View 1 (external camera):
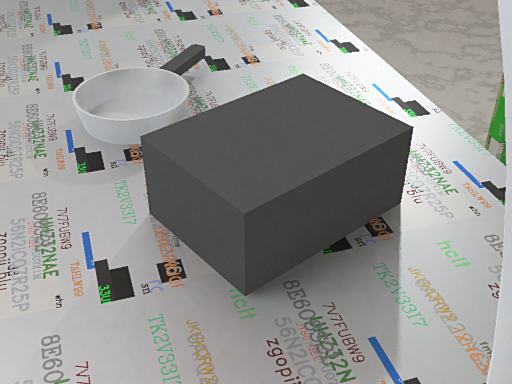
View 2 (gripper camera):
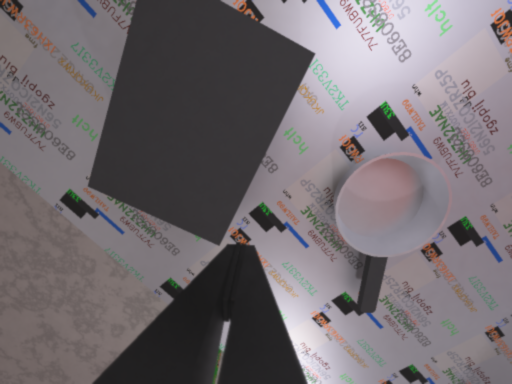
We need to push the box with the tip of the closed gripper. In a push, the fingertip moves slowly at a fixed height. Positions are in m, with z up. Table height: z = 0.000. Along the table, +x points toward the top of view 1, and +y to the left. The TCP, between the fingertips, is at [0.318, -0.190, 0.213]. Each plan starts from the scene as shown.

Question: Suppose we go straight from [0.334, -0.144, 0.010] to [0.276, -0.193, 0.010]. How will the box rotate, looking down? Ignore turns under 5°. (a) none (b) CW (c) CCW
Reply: a

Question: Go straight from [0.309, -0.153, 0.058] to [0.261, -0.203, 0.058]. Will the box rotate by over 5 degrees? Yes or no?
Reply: No

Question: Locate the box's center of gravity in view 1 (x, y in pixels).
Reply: [277, 171]

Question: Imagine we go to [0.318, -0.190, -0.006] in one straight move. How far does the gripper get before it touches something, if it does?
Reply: About 0.122 m

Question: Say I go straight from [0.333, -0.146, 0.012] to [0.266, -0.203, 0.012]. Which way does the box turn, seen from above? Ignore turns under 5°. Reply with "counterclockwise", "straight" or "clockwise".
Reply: straight

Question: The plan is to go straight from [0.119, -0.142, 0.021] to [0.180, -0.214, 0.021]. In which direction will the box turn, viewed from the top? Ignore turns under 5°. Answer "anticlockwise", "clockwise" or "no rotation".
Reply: anticlockwise

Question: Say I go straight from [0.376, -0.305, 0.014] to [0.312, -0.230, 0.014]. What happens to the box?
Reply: It slides, and turns counterclockwise by about 20° (seen from above).

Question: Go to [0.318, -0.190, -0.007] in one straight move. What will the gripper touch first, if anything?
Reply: The box

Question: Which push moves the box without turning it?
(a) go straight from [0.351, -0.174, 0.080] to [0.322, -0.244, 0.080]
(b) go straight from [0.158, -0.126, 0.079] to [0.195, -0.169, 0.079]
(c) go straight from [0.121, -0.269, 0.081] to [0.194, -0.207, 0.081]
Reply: (b)
